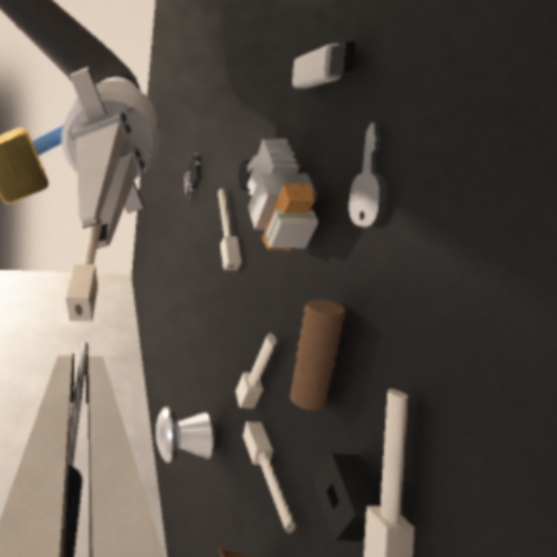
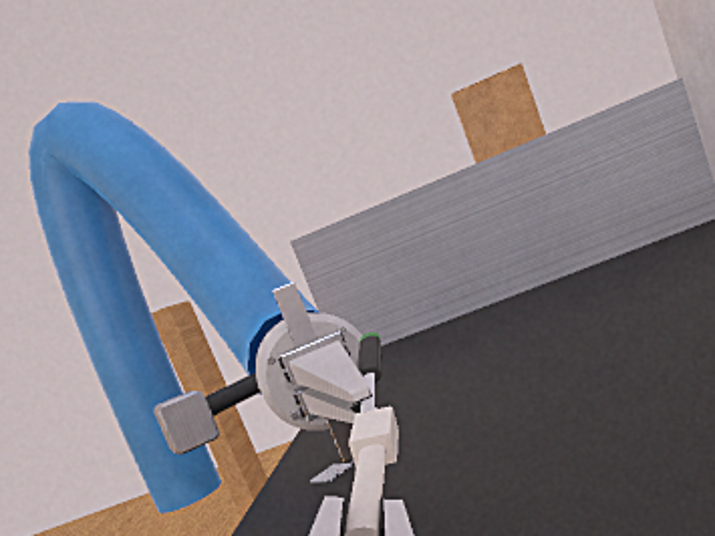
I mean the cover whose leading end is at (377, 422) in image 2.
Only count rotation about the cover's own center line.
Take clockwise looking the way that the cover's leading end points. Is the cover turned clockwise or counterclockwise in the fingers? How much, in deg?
counterclockwise, 17°
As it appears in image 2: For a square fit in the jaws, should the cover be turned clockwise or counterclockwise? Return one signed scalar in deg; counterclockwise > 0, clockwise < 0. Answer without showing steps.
-17
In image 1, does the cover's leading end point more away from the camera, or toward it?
toward
